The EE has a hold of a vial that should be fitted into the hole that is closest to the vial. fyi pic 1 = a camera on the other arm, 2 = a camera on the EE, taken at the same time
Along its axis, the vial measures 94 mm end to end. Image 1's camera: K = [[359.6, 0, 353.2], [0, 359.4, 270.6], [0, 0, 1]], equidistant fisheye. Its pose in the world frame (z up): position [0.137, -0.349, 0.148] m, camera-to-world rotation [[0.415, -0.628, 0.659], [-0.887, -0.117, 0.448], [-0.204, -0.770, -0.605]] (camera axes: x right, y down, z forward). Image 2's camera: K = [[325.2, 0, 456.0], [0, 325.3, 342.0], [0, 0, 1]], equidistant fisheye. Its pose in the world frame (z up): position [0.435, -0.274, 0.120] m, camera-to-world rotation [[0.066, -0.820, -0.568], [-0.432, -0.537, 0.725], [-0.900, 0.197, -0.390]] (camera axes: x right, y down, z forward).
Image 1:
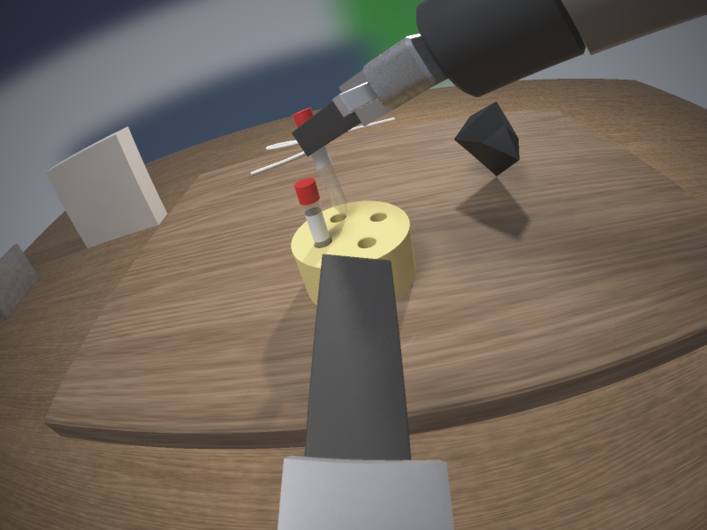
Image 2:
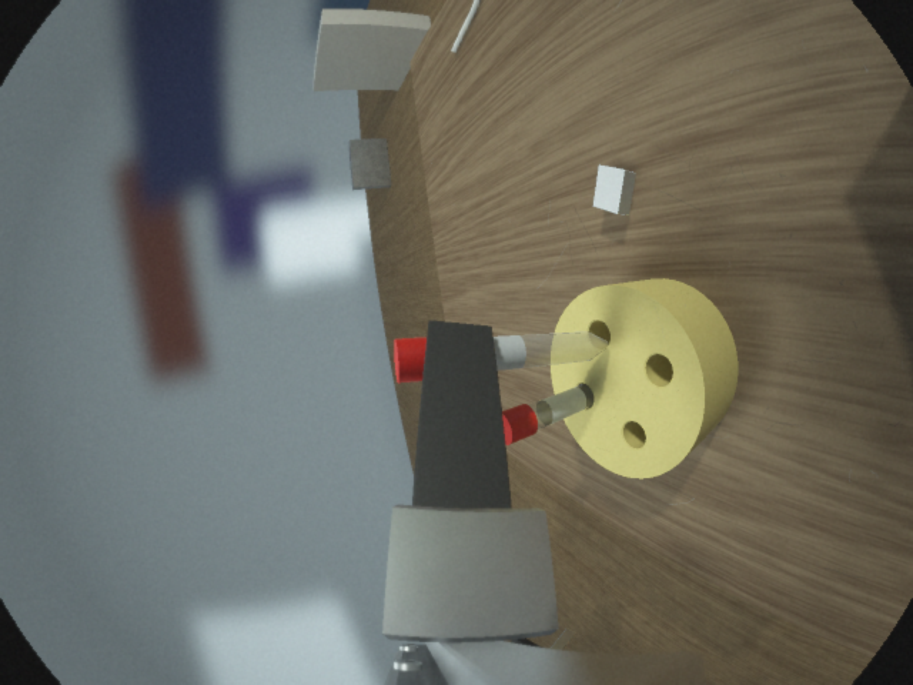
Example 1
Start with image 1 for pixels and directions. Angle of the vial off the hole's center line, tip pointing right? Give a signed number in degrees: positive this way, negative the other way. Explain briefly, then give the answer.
Tip at [345, 215]
50 mm back along its center line: [322, 161]
If it were straight, that would be at [331, 160]
The difference has a component of 8.6 px left
At about 1.28 px/mm, that's 8.6 / 1.28 = 6.7 mm
Its tail end leans asin(6.7 / 50) = 8° that way, so its tip points right
Answer: 8
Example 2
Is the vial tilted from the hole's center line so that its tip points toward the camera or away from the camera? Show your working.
If it were straight, the vial would be seen about 62° from end-on
It's seen about 70° from end-on
Its tail end leans 70 - 62 = 8° away from the camera, so its tip points toward the camera
Answer: toward
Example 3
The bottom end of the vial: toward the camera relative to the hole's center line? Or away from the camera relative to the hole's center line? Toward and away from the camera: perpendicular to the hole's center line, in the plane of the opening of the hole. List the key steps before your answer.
Image 1: tip at [345, 215], hole at [337, 217]
Image 2: tip at [606, 344], hole at [598, 335]
Let g be the gap along the axis, d the offset away from image 1's camera, and s the offset to the right in image 1
s ≈ 6.7 mm
In image 1 it looks 0.4 mm out along the axis: 0.88 g + 0.47 d - 0.01 s = 0.4
In image 2 it looks 5.1 mm across the axis (down is positive): -0.98 d + 0.18 s = 5.1
Solving: g = 2.7 mm, d = -4.0 mm
Answer: toward
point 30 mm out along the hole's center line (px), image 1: [329, 186]
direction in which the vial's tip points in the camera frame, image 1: [0.35, 0.80, 0.48]
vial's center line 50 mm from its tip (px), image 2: [509, 352]
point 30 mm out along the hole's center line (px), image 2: [552, 348]
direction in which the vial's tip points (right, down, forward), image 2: [0.96, -0.06, 0.27]
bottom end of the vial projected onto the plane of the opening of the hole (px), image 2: [609, 343]
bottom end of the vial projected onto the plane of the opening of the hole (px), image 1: [345, 217]
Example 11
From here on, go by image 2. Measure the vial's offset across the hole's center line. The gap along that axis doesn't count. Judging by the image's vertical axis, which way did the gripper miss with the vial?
Down
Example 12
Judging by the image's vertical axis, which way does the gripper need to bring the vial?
Up
